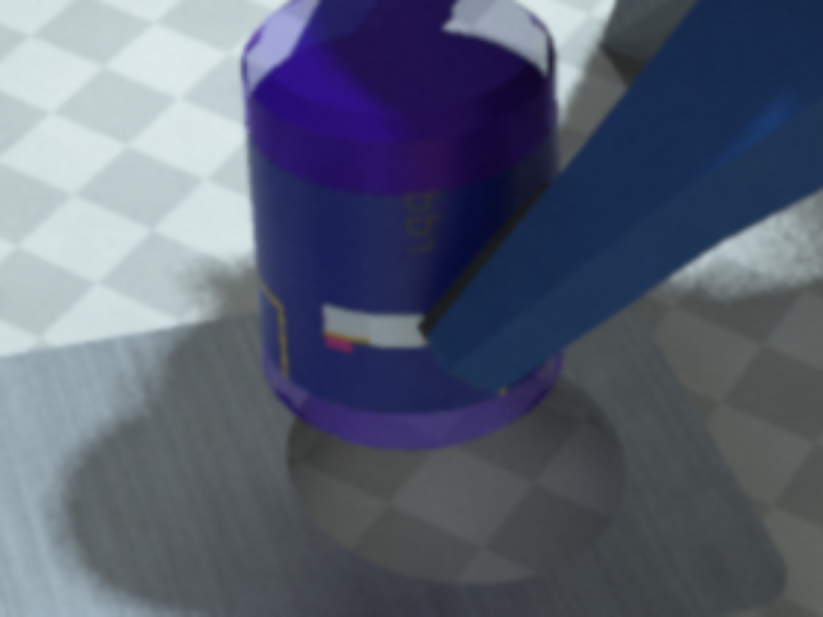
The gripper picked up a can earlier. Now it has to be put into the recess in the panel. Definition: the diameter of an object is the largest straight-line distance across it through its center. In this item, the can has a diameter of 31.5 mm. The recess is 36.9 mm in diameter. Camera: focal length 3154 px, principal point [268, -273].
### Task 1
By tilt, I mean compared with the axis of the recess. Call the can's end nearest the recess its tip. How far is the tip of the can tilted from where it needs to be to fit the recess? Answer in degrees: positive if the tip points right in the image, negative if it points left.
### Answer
+6°
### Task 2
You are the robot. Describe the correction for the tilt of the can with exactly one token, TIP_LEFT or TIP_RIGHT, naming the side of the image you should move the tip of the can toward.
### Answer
TIP_LEFT
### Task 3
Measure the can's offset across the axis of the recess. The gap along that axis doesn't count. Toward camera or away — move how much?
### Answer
5 mm away from the camera.
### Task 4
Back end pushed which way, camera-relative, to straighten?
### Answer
Toward the camera.
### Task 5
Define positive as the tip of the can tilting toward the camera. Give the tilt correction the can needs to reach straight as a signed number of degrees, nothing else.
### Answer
-5
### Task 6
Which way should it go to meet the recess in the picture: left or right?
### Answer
Right
